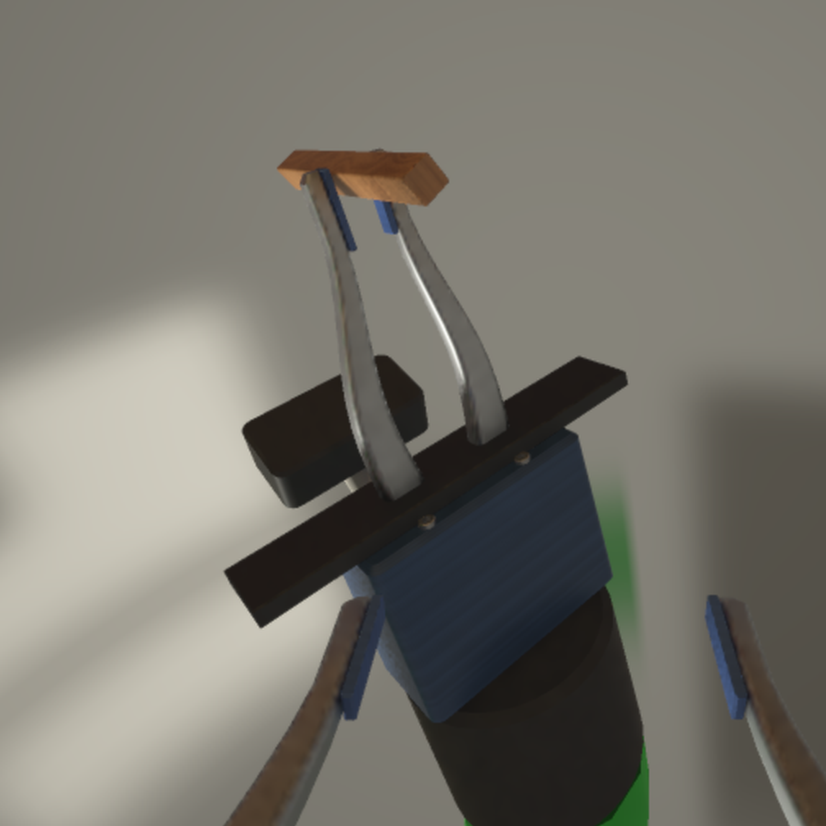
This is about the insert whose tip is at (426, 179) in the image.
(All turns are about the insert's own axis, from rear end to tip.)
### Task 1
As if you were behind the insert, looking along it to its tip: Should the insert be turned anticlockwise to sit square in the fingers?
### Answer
yes

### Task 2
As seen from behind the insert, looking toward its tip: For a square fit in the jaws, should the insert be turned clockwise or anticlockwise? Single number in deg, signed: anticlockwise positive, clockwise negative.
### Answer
25
